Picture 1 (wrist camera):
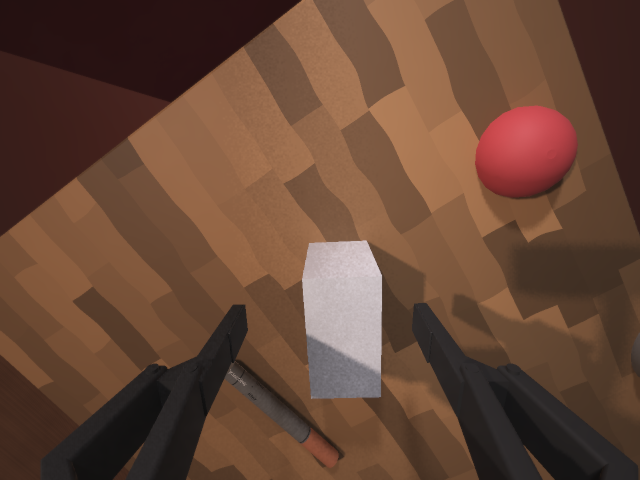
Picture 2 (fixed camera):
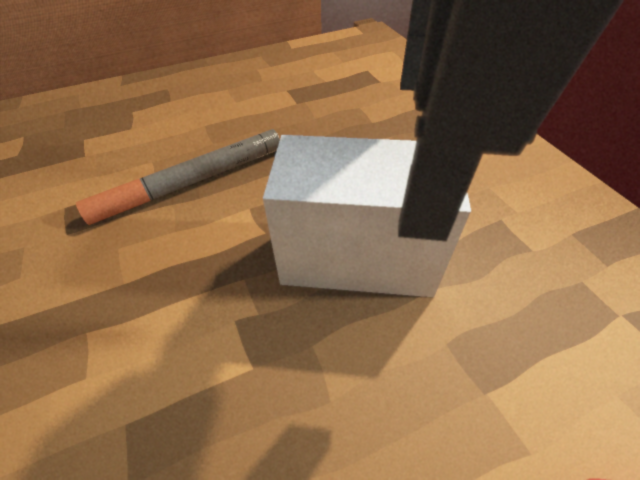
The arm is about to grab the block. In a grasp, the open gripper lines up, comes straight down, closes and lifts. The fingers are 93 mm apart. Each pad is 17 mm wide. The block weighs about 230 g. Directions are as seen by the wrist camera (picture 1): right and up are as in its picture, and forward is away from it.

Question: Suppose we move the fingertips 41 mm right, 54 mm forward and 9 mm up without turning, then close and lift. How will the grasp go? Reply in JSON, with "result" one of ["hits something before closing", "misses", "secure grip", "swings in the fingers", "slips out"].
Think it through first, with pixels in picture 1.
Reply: Open fingertips: (319, 287) and (445, 286)
Their height above the table: 20 mm
Way in: a finger hits the block at (316, 334).
Answer: {"result": "hits something before closing"}
